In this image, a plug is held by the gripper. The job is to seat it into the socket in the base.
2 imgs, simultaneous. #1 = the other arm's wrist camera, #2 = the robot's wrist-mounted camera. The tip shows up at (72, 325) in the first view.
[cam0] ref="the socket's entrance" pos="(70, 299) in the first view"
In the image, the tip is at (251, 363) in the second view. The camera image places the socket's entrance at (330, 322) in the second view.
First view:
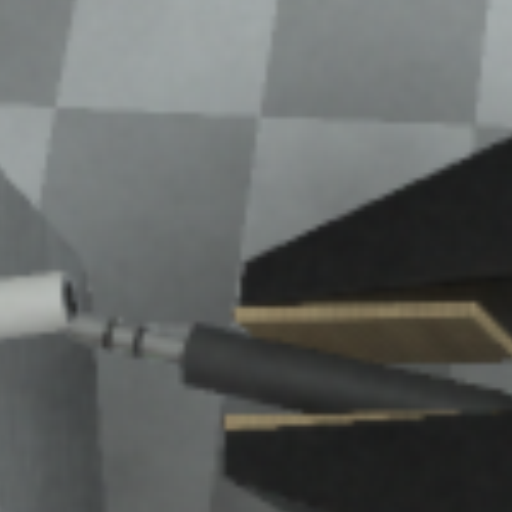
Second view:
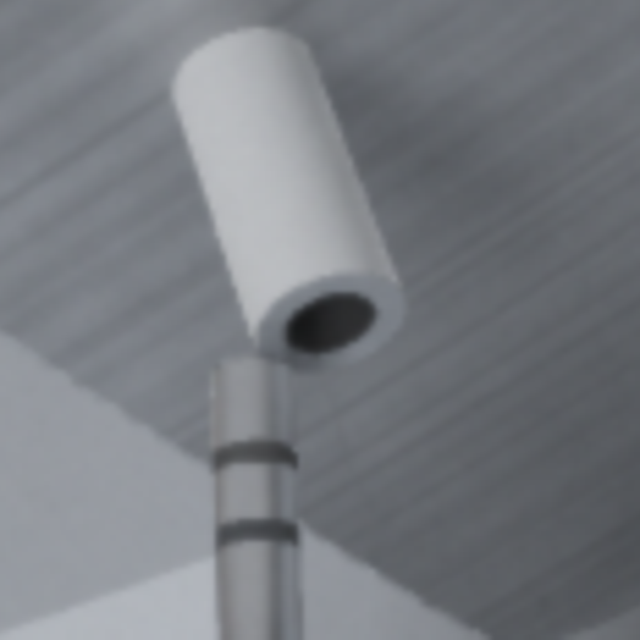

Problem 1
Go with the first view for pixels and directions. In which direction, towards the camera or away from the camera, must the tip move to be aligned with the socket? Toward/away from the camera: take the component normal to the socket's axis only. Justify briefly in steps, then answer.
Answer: The first view: tip at (72, 325), socket at (70, 299)
The second view: tip at (251, 363), socket at (330, 322)
Let g be the gap along the axis, d the offset away from the first view's camera, and s the offset downward in the first view
s ≈ 2.9 mm
In the first view it looks -0.1 mm out along the axis: 0.96 g + 0.28 d = -0.1
In the second view it looks -3.7 mm across the axis (right is positive): 0.67 d - 0.74 s = -3.7
Solving: g = 0.6 mm, d = -2.3 mm
Final answer: away

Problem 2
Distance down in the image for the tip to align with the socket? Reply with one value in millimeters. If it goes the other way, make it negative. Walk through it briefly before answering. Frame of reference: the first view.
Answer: Tip at (72, 325), socket at (70, 299)
Gap along the axis ≈ 0.6 mm
Pushed straight in, it lands at (67, 326)
Its miss has a component of 25.8 px down in the image
Scale that way ≈ 9.04 px/mm
Offset = 25.8 / 9.04 = 2.9 mm
Final answer: -2.9

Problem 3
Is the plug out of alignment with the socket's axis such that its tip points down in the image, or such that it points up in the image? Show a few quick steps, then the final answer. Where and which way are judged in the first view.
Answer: Tip at (72, 325)
30 mm back along its center line: (329, 385)
If it were straight, that would be at (331, 288)
The difference has a component of 96.0 px down in the image
At about 9.21 px/mm, that's 96.0 / 9.21 = 10.4 mm
Its rear end leans asin(10.4 / 30) = 20° that way, so its tip points up in the image
Final answer: up
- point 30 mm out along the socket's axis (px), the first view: (326, 262)
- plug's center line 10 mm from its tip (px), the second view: (258, 583)
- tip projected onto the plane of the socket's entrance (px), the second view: (248, 353)

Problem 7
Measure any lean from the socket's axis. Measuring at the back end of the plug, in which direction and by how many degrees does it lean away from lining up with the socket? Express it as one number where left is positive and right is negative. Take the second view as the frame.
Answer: +15°
